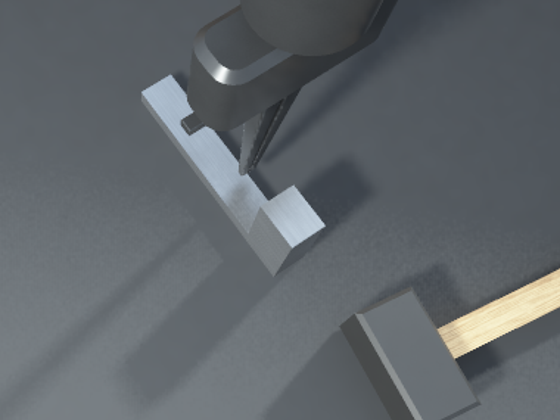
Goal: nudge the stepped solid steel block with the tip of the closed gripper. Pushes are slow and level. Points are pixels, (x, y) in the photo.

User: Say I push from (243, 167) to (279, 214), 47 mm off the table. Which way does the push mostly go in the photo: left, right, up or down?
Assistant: down

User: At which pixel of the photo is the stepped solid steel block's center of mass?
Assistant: (249, 198)

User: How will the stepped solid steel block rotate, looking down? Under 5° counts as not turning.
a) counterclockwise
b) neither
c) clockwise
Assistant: b
